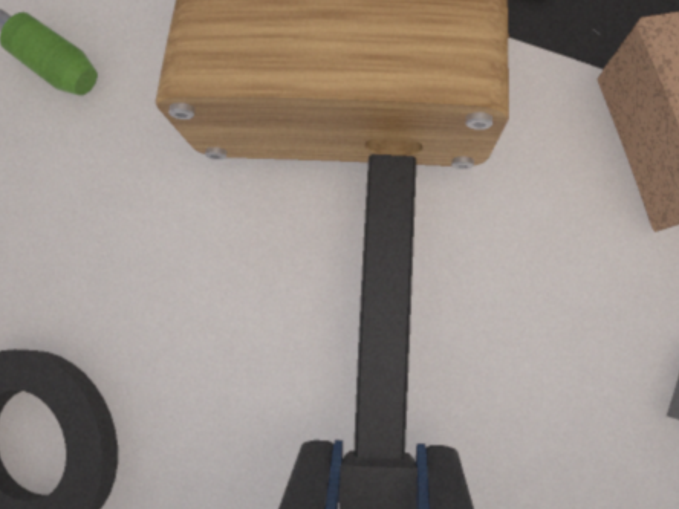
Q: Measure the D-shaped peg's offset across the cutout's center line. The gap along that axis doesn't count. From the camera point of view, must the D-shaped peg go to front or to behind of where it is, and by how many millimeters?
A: To front, 1.6 mm

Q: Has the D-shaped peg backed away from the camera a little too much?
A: Yes

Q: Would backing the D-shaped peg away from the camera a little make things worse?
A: Yes
